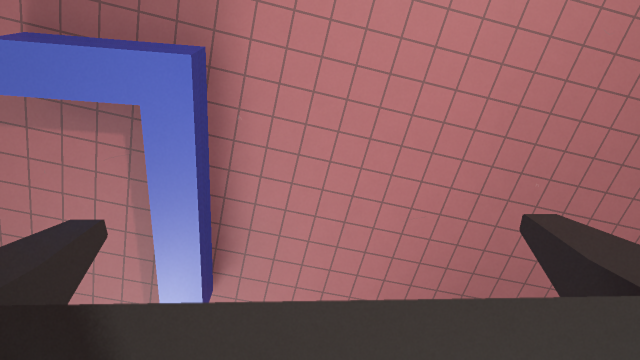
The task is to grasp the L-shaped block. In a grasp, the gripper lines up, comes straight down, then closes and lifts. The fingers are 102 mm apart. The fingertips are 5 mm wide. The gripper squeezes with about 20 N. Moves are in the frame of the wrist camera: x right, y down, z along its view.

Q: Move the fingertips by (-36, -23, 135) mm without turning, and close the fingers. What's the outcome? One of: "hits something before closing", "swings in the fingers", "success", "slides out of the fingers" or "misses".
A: hits something before closing

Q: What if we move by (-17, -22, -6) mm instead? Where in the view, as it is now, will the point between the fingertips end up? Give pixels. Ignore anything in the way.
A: (241, 130)
